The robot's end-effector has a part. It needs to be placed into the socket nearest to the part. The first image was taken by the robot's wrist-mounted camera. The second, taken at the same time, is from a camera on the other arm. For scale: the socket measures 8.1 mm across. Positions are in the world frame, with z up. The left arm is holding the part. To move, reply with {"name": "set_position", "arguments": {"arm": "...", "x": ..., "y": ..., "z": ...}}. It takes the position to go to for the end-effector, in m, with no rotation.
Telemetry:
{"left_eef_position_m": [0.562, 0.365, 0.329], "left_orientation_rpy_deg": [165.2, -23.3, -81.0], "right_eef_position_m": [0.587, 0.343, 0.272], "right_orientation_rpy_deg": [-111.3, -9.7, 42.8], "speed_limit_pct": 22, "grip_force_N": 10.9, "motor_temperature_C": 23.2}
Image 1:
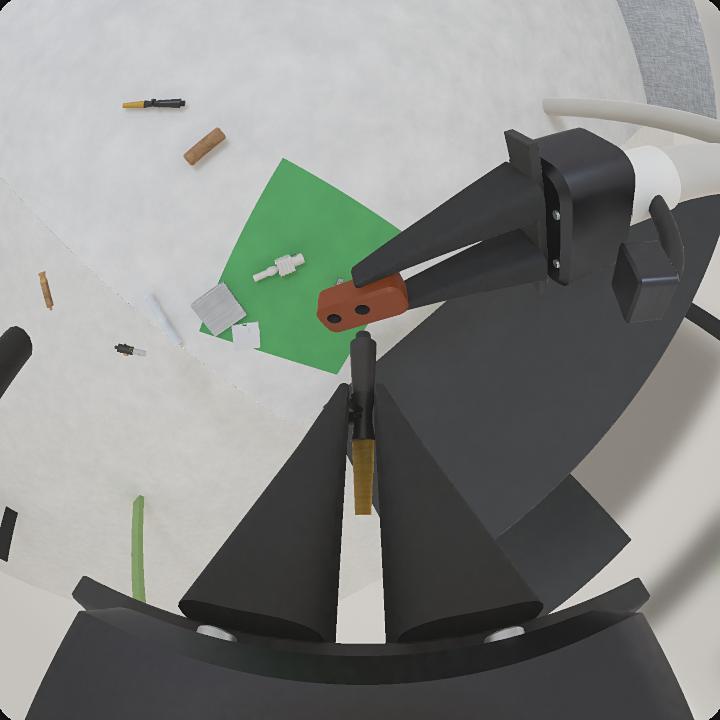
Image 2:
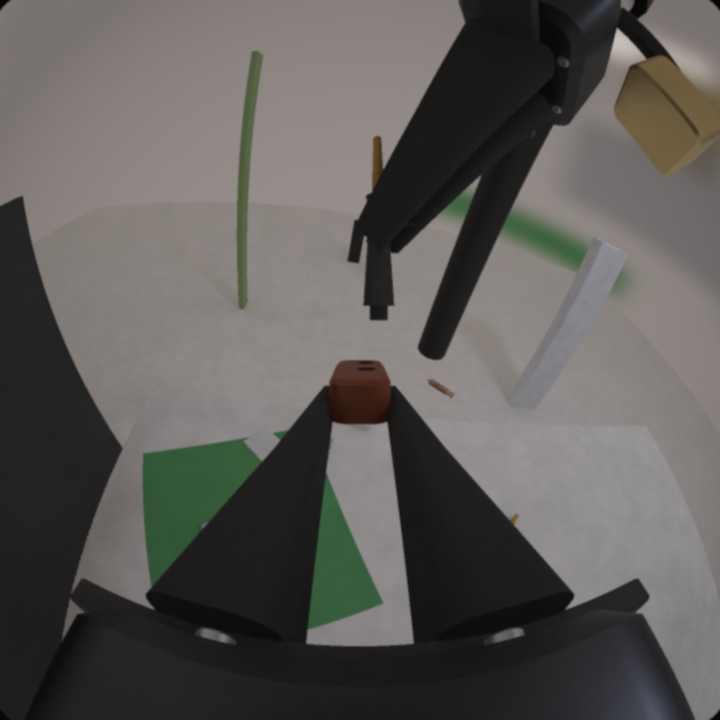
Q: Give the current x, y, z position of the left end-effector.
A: [0.562, 0.365, 0.329]
